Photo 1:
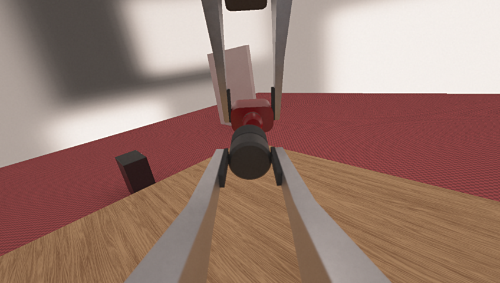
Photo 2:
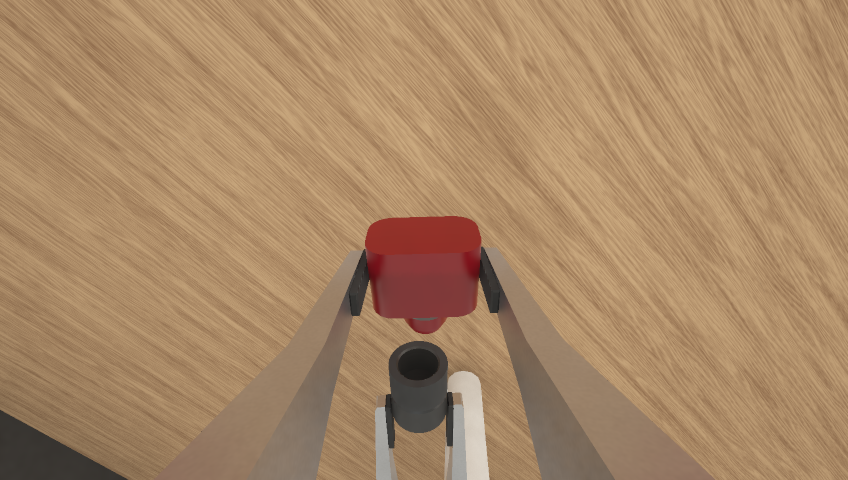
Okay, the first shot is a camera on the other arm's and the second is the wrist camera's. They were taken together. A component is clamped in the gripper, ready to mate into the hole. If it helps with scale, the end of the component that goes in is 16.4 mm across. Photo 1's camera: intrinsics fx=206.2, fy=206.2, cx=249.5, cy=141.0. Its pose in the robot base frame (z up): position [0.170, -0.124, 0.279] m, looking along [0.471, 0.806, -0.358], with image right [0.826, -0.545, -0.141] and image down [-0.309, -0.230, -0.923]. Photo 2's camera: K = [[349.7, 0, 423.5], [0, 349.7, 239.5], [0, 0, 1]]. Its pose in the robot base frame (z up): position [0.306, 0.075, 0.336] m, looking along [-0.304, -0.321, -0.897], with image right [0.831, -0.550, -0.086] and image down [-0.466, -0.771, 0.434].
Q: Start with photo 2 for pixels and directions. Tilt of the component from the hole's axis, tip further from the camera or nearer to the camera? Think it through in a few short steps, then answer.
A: If it were straight, the component would be seen about 49° from end-on
It's seen about 46° from end-on
Its tail end leans 49 - 46 = 3° nearer to the camera, so its tip points further from the camera
Final answer: further
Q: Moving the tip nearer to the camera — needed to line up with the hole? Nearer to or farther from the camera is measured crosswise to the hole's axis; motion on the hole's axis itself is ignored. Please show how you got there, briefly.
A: Photo 2: tip at (425, 321), hole at (418, 362)
Photo 1: tip at (253, 126), hole at (249, 141)
Let g be the gap along the axis, d the offset away from photo 2's camera, and s the offset to the right in photo 2
s ≈ 3.4 mm
In photo 2 it looks 14.3 mm out along the axis: 0.68 g + 0.74 d - 0.01 s = 14.3
In photo 1 it looks 11.9 mm out along the axis: 0.4 g - 0.92 d = 11.9
Solving: g = 23.9 mm, d = -2.6 mm
Final answer: no
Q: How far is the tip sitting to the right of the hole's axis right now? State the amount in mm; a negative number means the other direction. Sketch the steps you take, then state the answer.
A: Tip at (425, 321), hole at (418, 362)
Gap along the axis ≈ 23.9 mm
Pushed straight in, it lands at (426, 367)
Its miss has a component of 8.2 px to the right
Scale that way ≈ 2.43 px/mm
Offset = 8.2 / 2.43 = 3.4 mm
Final answer: 3.4
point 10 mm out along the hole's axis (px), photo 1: (249, 136)
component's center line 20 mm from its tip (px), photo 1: (252, 117)
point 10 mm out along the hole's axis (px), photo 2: (417, 344)
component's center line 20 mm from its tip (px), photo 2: (424, 279)
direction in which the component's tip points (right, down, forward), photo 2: [0.03, 0.86, 0.52]
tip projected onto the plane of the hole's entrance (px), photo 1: (254, 137)
